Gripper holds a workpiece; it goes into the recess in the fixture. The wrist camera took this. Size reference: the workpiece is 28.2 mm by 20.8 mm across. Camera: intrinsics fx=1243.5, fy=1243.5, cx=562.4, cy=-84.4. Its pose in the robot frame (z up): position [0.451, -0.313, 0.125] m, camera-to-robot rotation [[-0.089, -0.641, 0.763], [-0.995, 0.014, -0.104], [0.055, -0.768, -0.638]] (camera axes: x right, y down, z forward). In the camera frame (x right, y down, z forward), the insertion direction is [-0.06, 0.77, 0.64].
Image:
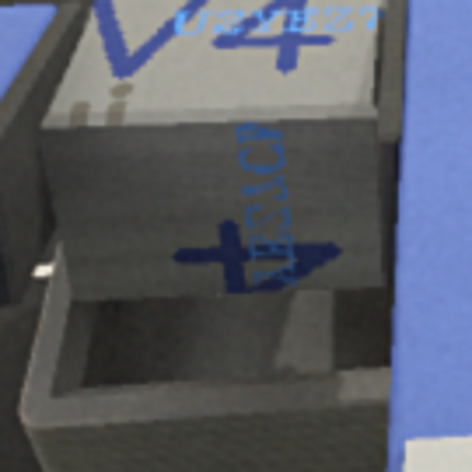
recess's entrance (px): (249, 265)
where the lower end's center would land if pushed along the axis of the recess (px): (252, 243)
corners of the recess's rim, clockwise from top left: (115, 185), (397, 171), (398, 355), (76, 376)
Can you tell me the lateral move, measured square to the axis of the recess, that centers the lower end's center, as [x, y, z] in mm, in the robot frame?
[-2.7, 0.0, 0.0]
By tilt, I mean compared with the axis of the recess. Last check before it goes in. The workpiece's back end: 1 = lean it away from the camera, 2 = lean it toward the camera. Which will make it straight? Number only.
2
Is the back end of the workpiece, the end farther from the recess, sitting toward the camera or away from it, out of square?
Away from it
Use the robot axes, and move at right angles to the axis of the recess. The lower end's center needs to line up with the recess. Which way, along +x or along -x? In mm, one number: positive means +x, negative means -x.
-2.7
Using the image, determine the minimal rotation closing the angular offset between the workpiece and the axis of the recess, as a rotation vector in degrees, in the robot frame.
[0, -12, 0]
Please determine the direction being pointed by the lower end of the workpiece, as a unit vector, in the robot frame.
[-0.21, -0.01, -0.98]
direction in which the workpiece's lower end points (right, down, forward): [-0.03, 0.88, 0.47]
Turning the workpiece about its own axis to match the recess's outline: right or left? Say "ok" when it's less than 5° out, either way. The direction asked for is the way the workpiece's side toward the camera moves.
ok
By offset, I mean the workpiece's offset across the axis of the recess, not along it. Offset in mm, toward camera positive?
-2.6 mm
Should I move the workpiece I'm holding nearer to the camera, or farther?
I should move it nearer.
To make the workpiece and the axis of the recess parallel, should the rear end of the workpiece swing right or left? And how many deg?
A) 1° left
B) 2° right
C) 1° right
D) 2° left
D
